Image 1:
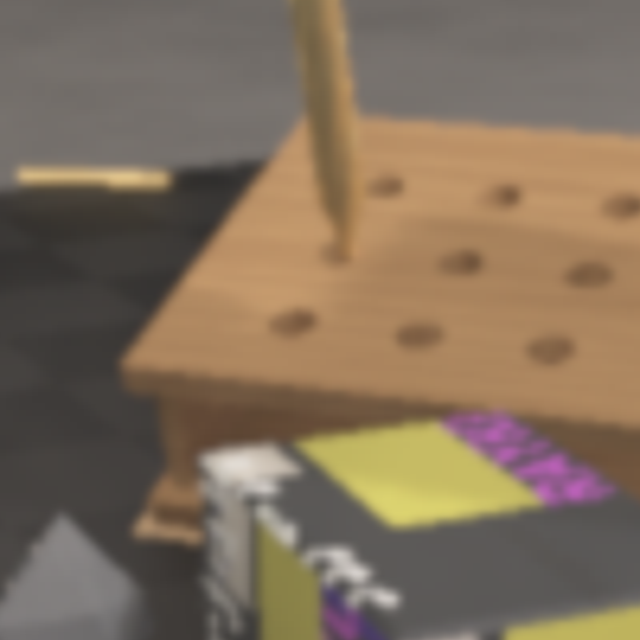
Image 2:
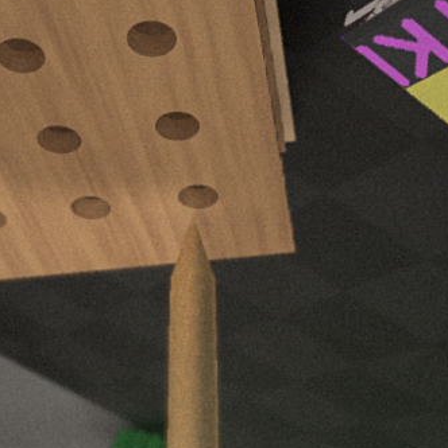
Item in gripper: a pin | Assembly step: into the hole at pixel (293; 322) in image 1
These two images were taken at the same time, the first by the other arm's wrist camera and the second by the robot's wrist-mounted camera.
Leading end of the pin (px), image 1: (349, 256)
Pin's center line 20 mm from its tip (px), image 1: (330, 115)
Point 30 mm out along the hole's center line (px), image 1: (262, 118)
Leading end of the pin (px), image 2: (192, 224)
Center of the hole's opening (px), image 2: (198, 197)
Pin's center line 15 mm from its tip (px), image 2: (192, 322)
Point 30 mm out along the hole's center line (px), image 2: (199, 380)
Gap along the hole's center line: 11.5 mm
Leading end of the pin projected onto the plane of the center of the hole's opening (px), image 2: (192, 159)
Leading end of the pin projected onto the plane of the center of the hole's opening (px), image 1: (359, 333)
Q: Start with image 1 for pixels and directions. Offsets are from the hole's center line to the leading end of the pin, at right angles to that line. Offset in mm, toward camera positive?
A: 4.8 mm
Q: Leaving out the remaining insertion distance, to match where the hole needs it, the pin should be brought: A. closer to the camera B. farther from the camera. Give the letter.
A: B
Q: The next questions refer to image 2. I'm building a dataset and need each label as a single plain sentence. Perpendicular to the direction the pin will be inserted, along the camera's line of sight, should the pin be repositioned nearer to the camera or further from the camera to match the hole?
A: It should be repositioned further from the camera.
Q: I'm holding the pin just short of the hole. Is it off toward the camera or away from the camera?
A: It's off toward the camera.
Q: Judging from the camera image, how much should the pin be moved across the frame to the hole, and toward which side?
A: 0.8 mm toward the right
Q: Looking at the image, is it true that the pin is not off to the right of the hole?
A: Yes
